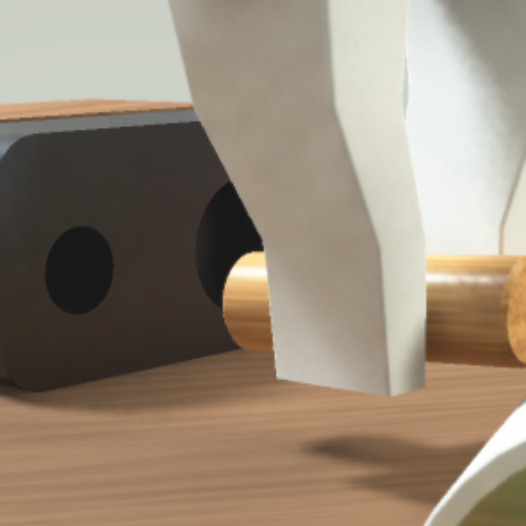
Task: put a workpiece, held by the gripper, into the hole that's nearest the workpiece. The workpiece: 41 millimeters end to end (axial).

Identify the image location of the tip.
(249, 301)
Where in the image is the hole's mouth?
(80, 270)
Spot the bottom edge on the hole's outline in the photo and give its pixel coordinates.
(72, 314)
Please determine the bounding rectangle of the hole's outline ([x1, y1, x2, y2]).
[45, 226, 113, 314]
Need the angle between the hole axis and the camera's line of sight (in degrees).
40
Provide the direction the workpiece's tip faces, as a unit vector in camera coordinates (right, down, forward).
[-0.74, -0.12, 0.66]
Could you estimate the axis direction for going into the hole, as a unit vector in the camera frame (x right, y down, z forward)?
[-0.65, -0.22, 0.72]
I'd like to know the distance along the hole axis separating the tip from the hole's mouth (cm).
3.8
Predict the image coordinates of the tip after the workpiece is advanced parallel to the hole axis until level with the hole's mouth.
(73, 270)
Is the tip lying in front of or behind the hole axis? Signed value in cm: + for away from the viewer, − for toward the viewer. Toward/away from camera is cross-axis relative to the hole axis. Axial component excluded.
-0.1
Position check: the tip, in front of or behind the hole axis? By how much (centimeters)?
0.1 cm in front
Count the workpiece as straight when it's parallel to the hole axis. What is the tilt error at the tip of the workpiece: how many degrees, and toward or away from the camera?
6° toward the camera
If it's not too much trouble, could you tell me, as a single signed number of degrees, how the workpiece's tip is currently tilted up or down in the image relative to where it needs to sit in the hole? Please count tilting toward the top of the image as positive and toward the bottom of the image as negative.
-6°
